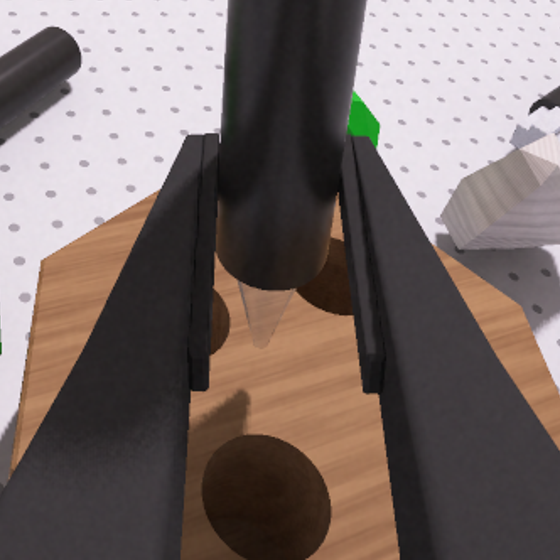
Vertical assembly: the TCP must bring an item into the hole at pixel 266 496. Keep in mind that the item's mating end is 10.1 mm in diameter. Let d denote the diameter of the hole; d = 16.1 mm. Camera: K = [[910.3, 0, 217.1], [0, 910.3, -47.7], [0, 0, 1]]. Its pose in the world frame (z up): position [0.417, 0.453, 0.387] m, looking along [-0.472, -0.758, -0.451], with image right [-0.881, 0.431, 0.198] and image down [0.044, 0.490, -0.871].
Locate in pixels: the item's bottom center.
(260, 342)

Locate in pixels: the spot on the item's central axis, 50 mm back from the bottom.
(291, 45)

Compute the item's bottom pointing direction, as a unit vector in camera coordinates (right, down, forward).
[-0.04, 0.85, 0.53]

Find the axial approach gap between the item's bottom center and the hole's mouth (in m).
0.007 m

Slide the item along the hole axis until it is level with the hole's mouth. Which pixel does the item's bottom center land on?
(250, 374)

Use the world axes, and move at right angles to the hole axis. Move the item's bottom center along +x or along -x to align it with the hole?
+x

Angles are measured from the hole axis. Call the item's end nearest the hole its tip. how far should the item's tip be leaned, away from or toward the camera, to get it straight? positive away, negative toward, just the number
-7.4°

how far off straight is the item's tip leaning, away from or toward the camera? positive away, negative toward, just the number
+7.4°

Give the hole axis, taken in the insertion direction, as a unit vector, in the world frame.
[0.00, 0.00, -1.00]

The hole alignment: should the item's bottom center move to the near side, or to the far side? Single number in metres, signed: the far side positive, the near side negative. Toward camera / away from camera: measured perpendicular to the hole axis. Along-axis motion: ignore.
-0.015

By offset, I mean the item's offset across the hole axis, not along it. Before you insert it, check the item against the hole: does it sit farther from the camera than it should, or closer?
Farther

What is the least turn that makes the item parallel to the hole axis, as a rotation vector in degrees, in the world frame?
[0, -10, 0]

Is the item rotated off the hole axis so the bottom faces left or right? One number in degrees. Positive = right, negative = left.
7.0

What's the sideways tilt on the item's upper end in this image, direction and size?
Left, 7.0°

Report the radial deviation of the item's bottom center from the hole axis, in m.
0.017 m
